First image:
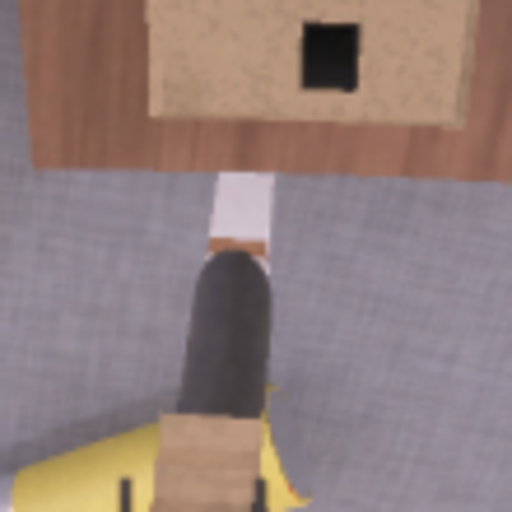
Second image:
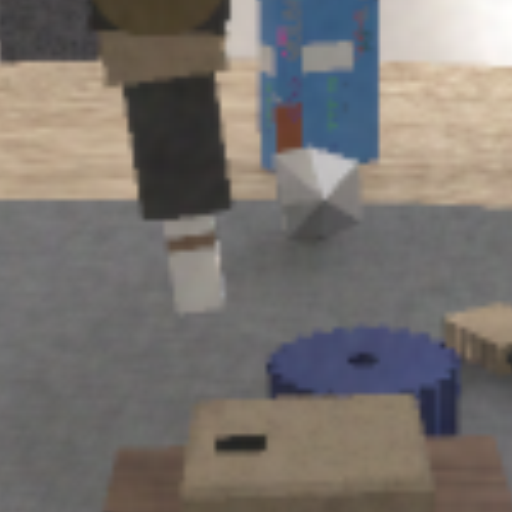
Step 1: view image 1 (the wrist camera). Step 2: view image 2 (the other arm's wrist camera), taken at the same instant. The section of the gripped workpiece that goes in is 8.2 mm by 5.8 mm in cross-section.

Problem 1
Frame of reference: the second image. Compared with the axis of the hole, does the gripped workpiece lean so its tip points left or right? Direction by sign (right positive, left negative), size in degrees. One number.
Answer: 5
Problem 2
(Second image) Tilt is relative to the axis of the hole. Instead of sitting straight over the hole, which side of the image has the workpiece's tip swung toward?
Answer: Right
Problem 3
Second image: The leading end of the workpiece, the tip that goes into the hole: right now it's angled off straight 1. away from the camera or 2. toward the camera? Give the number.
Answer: 2
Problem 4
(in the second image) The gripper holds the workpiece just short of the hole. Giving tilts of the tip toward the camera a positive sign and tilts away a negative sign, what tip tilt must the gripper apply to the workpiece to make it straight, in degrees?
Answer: -4°
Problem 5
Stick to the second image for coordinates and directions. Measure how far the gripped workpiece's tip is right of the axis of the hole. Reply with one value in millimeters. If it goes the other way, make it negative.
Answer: -5.7
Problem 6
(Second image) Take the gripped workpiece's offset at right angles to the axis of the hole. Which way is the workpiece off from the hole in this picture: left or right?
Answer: left
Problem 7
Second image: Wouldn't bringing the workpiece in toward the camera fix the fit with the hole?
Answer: Yes
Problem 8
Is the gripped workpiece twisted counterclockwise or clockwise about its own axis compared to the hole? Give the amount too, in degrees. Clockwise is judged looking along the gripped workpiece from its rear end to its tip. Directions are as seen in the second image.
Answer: 1° clockwise
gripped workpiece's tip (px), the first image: [245, 201]
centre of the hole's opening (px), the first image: [330, 57]
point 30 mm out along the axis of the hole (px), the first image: [339, 187]
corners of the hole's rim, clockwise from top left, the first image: [302, 21], [361, 23], [357, 92], [299, 90]
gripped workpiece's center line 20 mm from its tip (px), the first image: [230, 325]
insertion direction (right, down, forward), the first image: [0.02, -0.76, 0.65]
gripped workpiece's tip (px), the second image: [201, 306]
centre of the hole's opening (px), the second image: [240, 444]
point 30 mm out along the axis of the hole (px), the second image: [232, 288]
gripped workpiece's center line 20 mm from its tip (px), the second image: [185, 200]
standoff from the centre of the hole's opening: 23.2 mm
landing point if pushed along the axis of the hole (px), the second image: [208, 423]
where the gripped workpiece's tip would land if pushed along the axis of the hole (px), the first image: [248, 100]
